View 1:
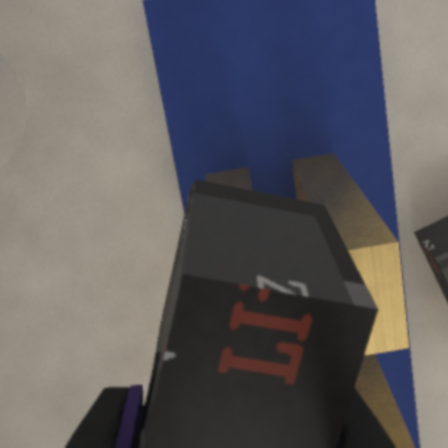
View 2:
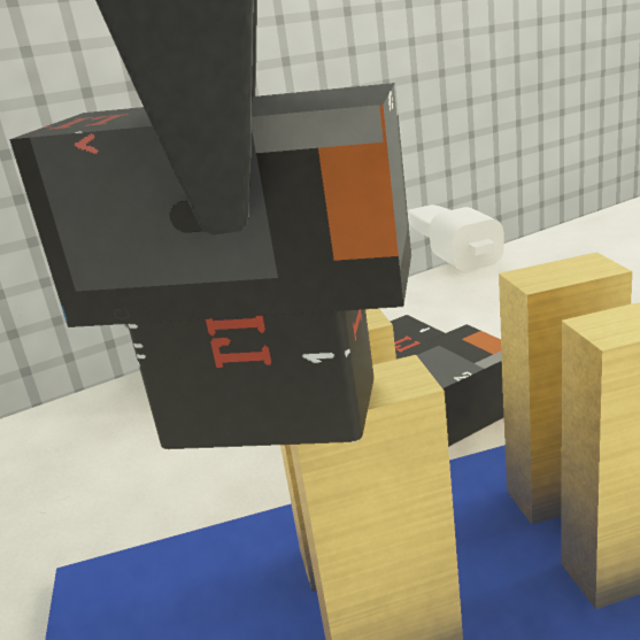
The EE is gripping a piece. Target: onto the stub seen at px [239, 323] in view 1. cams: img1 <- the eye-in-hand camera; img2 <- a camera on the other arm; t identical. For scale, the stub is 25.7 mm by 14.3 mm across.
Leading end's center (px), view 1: [225, 261]
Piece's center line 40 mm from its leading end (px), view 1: [228, 419]
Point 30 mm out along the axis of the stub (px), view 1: [246, 446]
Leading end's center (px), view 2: [273, 410]
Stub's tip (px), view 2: [359, 388]
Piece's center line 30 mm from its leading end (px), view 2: [240, 240]
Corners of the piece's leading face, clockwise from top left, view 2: [200, 383], [375, 374], [361, 443], [158, 451]
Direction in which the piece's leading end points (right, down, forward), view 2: [0.10, 0.91, 0.40]
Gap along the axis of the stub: 0.3 mm
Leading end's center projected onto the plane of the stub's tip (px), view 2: [273, 411]
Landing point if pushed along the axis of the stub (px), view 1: [225, 261]

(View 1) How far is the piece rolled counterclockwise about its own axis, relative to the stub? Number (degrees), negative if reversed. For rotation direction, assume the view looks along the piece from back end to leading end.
-22

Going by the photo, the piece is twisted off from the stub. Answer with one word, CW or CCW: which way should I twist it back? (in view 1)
CCW

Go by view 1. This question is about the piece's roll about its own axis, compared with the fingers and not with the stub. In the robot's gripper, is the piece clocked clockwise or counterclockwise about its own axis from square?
Clockwise

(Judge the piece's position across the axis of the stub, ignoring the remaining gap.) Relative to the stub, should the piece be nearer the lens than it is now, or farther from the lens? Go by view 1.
Farther

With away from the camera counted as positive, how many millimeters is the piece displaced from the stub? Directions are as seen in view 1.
-14.9 mm

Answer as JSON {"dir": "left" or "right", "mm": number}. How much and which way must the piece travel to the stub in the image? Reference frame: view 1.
{"dir": "right", "mm": 2.7}

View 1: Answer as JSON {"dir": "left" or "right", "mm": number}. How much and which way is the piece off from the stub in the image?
{"dir": "left", "mm": 2.7}

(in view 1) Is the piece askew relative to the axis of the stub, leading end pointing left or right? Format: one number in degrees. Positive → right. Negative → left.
0
